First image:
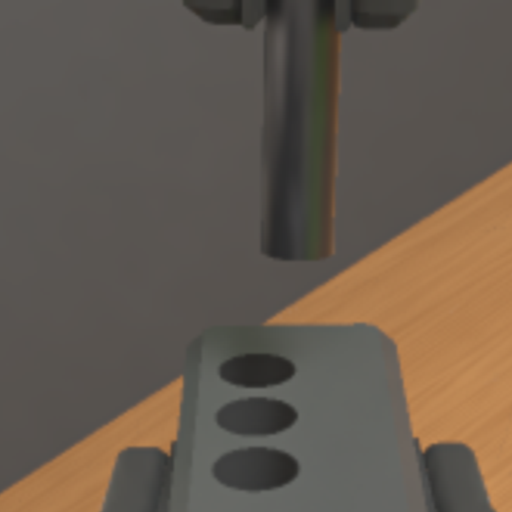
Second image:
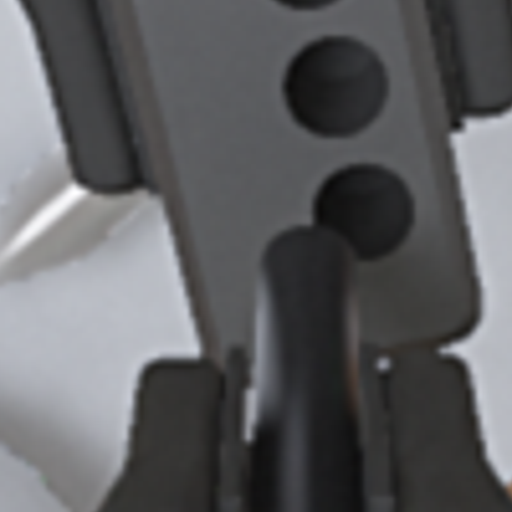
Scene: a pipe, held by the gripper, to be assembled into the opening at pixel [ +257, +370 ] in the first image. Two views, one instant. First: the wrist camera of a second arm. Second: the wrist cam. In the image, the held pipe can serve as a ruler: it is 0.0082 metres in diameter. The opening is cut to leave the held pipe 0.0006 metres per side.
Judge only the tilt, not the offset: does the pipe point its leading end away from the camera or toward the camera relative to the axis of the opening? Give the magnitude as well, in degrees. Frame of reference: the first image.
Toward, 7 degrees
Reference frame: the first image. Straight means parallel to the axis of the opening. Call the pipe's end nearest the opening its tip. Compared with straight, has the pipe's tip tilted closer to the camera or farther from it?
Closer to the camera.
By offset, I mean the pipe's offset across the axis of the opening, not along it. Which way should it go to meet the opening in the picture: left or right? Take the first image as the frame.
Left
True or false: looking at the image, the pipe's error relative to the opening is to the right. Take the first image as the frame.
True
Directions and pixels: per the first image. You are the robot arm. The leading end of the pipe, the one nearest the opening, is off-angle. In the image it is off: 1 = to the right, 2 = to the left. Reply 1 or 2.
2
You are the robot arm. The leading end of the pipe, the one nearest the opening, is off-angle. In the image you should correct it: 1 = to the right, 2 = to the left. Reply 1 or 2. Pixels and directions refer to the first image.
1
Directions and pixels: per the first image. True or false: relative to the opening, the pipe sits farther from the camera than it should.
False
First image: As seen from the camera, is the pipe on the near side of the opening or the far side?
near
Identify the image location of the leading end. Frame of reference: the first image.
[297, 251]
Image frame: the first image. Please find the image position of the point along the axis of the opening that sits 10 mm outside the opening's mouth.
[254, 292]
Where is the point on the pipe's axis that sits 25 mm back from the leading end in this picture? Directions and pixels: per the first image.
[303, 20]
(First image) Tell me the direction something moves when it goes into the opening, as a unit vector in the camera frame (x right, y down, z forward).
[0.01, 0.86, 0.51]
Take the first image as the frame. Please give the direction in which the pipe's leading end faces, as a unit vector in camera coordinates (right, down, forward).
[-0.02, 0.91, 0.41]
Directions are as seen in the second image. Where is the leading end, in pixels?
[308, 268]
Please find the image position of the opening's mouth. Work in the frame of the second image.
[363, 212]
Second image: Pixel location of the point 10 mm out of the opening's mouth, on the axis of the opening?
[366, 249]
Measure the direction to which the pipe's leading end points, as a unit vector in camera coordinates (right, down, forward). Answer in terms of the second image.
[0.03, -0.52, 0.86]
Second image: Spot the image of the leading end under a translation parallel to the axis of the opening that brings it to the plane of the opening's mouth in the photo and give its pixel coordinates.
[306, 210]
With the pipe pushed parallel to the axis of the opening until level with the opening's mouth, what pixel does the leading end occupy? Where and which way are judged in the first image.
[298, 374]
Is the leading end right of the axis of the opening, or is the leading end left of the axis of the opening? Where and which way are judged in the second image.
Left
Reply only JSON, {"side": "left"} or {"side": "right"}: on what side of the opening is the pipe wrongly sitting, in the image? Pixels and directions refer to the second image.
{"side": "left"}
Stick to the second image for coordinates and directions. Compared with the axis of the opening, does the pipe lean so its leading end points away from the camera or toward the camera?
Toward
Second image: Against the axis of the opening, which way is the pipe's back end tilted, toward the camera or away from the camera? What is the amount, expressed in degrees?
Away, 7 degrees
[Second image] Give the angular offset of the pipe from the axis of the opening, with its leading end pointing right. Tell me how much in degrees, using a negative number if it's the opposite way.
1
